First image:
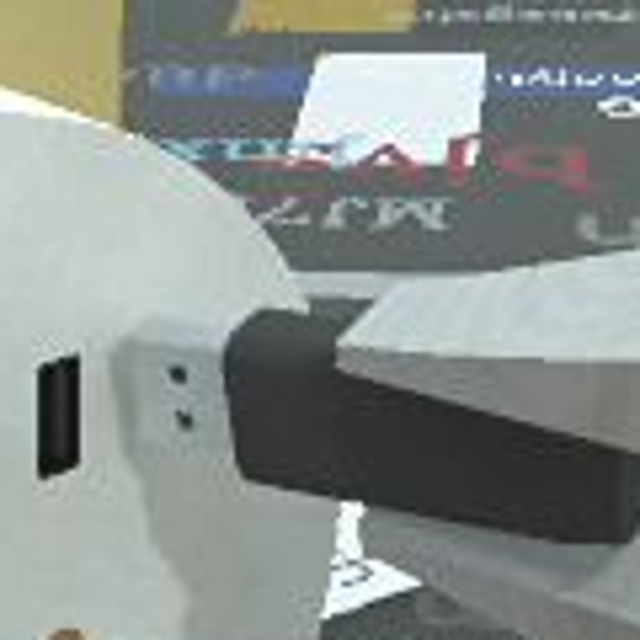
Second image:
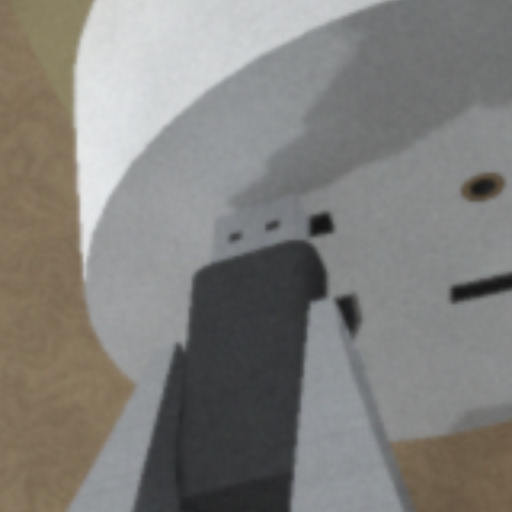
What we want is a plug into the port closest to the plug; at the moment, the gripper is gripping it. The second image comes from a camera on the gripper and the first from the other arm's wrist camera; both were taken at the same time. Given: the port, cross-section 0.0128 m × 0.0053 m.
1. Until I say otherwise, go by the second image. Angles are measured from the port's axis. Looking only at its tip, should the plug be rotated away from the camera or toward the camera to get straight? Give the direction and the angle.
Toward the camera, 16°

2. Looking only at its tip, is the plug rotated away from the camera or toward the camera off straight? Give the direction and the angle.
Away from the camera, 16°

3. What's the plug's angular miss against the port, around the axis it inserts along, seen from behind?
10 degrees counterclockwise

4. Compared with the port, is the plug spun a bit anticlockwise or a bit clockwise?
anticlockwise

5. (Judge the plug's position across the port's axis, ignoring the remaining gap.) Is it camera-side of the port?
Yes.

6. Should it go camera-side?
No.

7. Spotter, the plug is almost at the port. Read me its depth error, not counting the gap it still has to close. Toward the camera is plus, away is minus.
+8 mm

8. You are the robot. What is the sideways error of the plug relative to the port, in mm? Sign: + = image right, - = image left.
-3 mm

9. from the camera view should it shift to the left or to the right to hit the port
to the right

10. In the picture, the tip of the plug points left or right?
right
